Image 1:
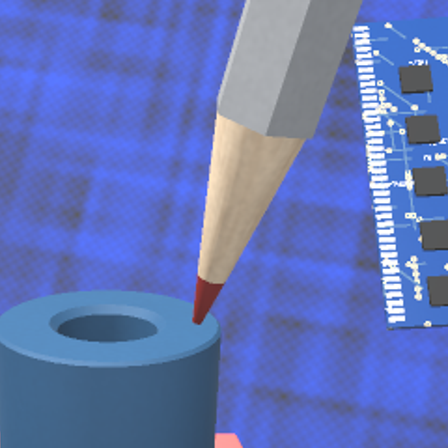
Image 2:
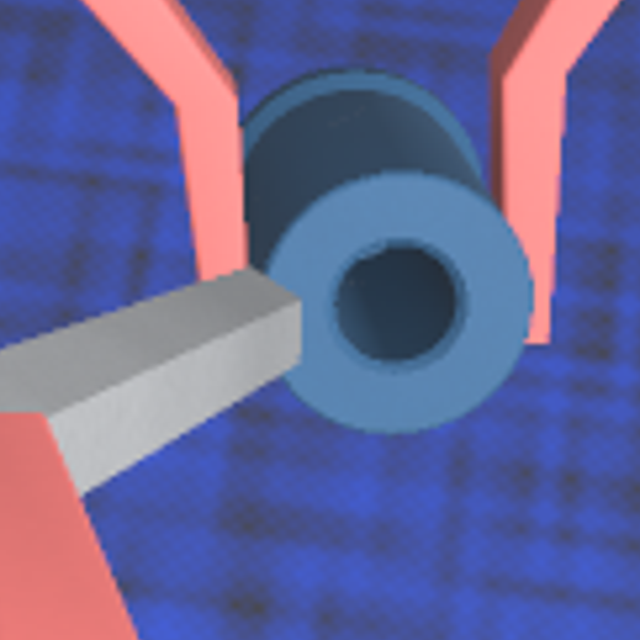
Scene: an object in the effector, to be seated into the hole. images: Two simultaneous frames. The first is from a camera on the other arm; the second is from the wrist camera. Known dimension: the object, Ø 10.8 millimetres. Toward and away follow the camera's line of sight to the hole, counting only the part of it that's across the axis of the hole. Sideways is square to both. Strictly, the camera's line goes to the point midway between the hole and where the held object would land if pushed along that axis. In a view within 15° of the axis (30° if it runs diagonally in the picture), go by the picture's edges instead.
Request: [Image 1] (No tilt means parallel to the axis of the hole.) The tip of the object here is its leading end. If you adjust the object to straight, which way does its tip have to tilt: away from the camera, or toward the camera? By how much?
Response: Toward the camera, 11 degrees

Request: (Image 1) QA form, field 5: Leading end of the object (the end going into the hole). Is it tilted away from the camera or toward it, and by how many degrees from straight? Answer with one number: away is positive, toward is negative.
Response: 11°

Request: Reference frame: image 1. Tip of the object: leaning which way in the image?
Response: Left

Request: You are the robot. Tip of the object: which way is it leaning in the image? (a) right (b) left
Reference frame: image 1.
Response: b

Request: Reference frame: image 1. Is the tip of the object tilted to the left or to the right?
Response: The tip is tilted to the left.

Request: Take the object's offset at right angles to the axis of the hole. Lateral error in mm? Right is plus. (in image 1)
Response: 10 mm

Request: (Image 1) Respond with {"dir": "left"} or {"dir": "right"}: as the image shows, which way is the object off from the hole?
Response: {"dir": "right"}

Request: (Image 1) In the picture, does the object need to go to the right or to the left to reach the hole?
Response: It needs to go to the left.
